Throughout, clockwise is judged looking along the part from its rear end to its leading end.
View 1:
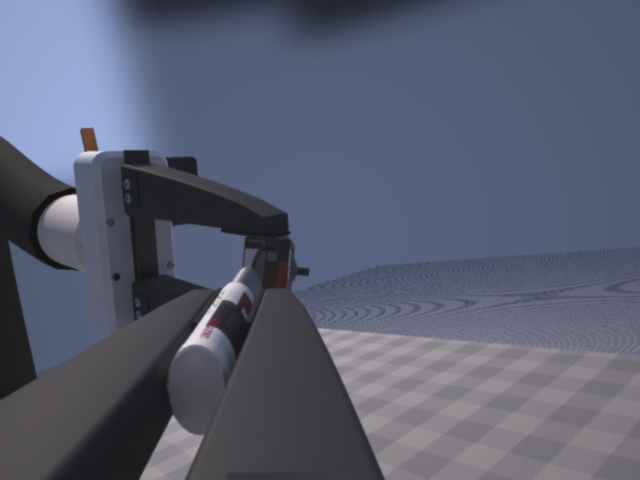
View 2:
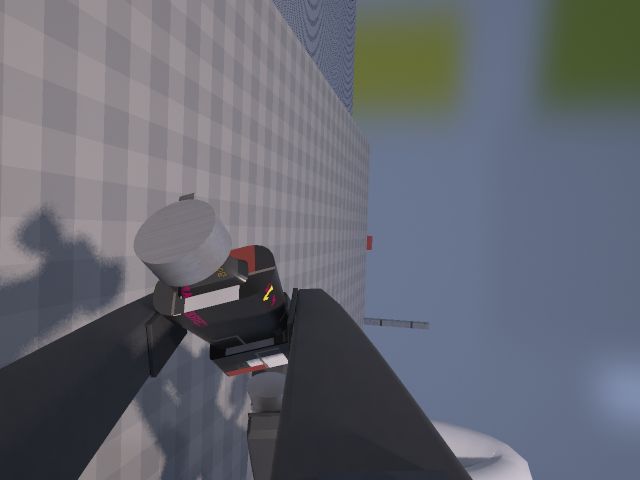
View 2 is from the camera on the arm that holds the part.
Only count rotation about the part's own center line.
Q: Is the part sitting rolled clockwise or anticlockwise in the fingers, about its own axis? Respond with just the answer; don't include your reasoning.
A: Anticlockwise

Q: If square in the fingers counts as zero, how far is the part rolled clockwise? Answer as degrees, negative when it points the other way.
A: -5
